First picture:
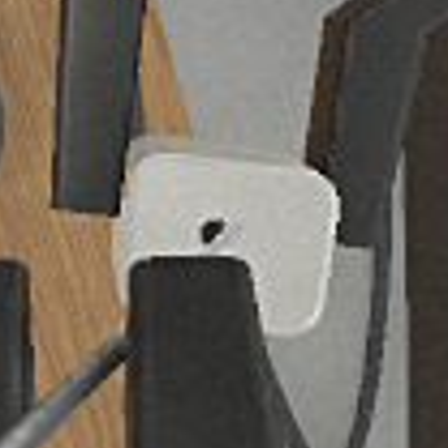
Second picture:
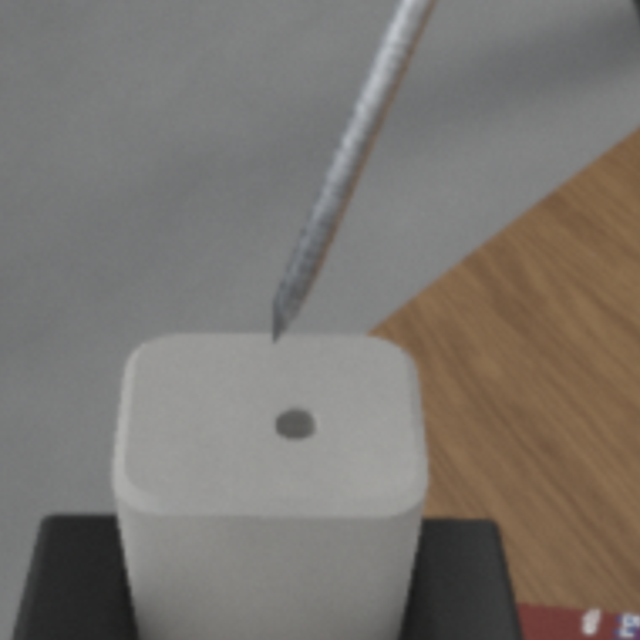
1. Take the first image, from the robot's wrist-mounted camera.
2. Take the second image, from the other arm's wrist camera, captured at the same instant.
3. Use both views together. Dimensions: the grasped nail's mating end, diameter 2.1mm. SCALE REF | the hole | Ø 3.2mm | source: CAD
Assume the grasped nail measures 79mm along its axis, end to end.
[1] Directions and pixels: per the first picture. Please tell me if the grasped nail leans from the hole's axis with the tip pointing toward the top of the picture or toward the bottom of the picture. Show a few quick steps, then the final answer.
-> Tip at x=244, y=224
50 mm back along its center line: x=103, y=361
If it were straight, that would be at x=326, y=322
The difference has a component of 48.3 px toward the bottom of the picture
At about 13.83 px/mm, that's 48.3 / 13.83 = 3.5 mm
Its tail end leans asin(3.5 / 50) = 4° that way, so its tip points toward the top of the picture
Answer: up

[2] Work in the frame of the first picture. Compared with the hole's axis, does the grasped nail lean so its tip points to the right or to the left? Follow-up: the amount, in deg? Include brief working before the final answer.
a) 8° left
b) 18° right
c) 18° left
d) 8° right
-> Tip at x=244, y=224
50 mm back along its center line: x=103, y=361
If it were straight, that would be at x=326, y=322
The difference has a component of 219.3 px to the left
At about 14.21 px/mm, that's 219.3 / 14.21 = 15.4 mm
Its tail end leans asin(15.4 / 50) = 18° that way, so its tip points to the right
Answer: b

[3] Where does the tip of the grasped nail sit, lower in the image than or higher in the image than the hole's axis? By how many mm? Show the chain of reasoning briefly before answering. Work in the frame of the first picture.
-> Tip at x=244, y=224, hole at x=213, y=233
Gap along the axis ≈ 11.1 mm
Pushed straight in, it lands at x=232, y=210
Its miss has a component of 22.6 px toward the top of the picture
Scale that way ≈ 8.82 px/mm
Offset = 22.6 / 8.82 = 2.6 mm
Answer: higher, 2.6 mm

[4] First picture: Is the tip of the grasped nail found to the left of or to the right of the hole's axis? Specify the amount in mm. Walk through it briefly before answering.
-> Tip at x=244, y=224, hole at x=213, y=233
Gap along the axis ≈ 11.1 mm
Pushed straight in, it lands at x=232, y=210
Its miss has a component of 18.7 px to the right
Scale that way ≈ 8.94 px/mm
Offset = 18.7 / 8.94 = 2.1 mm
Answer: right, 2.1 mm
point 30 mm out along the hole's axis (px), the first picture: x=244, y=279
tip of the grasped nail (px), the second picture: x=273, y=341
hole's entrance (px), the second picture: x=296, y=422
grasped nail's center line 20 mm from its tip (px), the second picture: x=380, y=83
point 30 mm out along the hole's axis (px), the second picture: x=307, y=77
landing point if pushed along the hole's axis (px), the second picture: x=272, y=449

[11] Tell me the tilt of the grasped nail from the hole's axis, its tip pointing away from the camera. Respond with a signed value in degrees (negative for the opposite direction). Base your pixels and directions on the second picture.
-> -7

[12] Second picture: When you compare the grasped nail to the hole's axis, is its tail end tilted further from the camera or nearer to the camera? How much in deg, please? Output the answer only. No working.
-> further, 7°
